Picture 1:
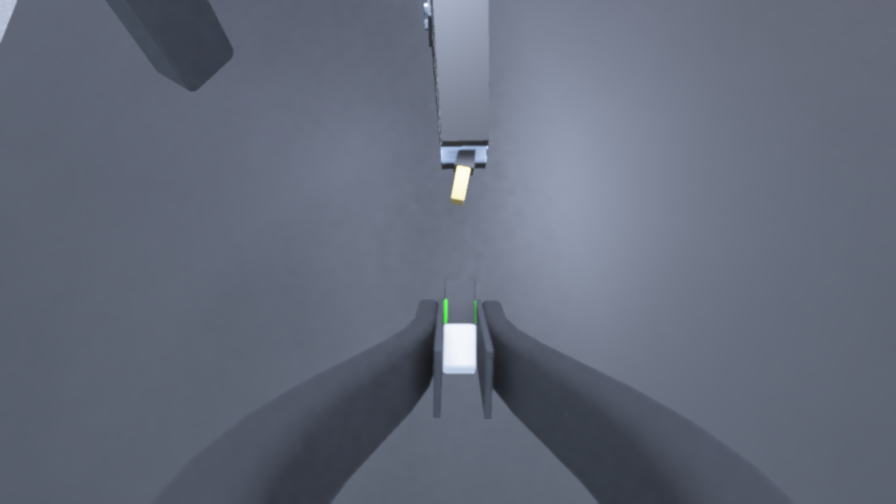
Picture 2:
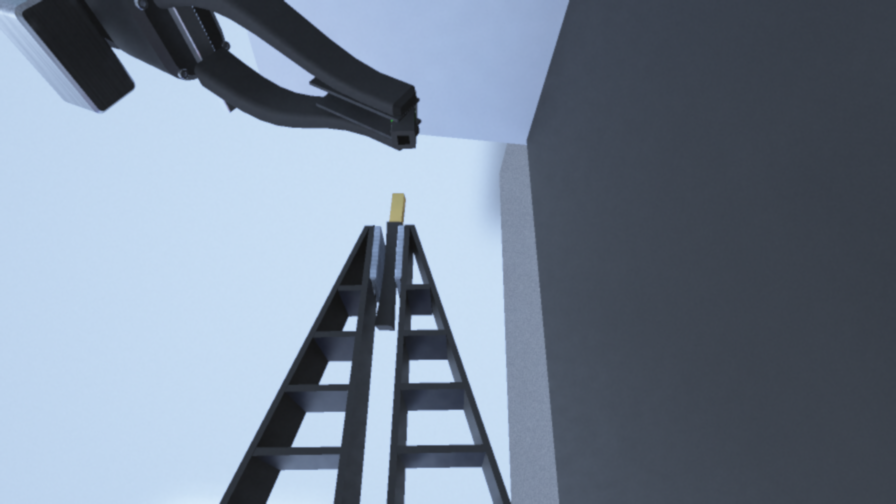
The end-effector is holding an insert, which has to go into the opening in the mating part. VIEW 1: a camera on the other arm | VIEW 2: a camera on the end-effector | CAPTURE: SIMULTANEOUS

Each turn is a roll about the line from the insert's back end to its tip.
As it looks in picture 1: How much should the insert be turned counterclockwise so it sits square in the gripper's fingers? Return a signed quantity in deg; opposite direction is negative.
3.4
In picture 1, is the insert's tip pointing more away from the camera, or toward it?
toward
